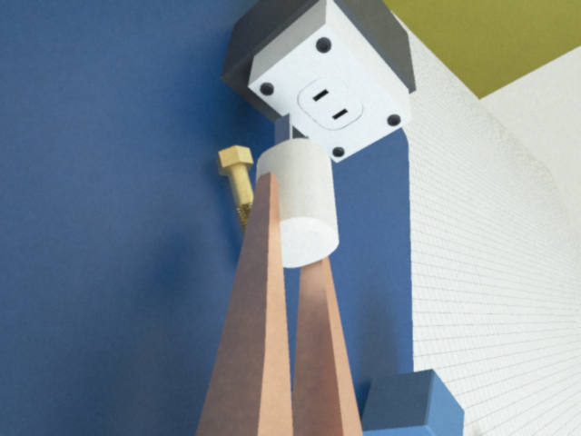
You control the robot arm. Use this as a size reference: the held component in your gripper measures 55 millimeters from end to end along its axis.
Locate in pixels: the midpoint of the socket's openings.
[330, 105]
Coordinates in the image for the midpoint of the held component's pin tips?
[293, 128]
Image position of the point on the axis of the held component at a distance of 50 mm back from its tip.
[295, 236]
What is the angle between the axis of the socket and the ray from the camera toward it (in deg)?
39°
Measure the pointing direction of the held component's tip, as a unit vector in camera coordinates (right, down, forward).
[-0.01, -0.78, 0.62]
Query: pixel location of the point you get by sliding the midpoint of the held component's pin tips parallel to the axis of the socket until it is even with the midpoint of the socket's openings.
[296, 91]
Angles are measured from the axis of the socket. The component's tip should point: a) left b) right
b
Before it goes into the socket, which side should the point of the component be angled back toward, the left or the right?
It should be angled back toward the right.
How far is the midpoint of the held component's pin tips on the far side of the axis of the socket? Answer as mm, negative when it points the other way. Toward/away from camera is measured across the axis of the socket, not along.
-6.1
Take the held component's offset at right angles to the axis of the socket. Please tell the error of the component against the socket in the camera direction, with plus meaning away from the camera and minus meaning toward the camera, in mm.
-6.1 mm
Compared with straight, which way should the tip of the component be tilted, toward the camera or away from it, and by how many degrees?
Toward the camera, 2°
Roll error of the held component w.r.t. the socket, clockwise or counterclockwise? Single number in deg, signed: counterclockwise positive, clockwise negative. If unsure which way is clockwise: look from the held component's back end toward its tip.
-10
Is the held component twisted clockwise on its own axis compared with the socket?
Yes
